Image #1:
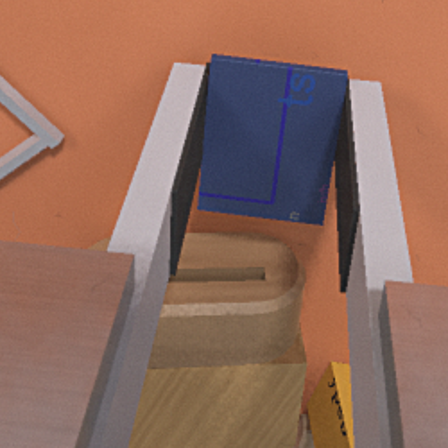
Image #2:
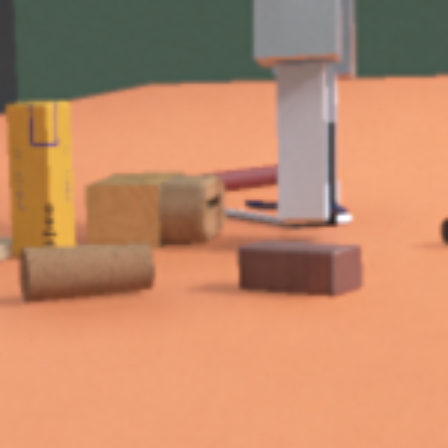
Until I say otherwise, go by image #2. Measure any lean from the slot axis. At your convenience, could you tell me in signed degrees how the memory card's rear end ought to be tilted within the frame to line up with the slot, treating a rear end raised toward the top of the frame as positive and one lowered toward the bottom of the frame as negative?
+4°

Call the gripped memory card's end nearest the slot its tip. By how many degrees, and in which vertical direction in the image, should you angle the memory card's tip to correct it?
4° down

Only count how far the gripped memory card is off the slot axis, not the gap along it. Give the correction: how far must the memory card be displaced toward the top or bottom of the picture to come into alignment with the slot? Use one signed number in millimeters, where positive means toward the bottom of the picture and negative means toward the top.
-1 mm

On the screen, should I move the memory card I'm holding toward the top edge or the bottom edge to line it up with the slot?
top

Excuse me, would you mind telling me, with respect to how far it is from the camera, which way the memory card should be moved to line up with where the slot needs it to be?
Farther from the camera

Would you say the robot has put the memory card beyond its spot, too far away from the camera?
No

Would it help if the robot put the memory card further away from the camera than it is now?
Yes

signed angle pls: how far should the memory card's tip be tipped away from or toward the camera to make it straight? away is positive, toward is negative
-2°
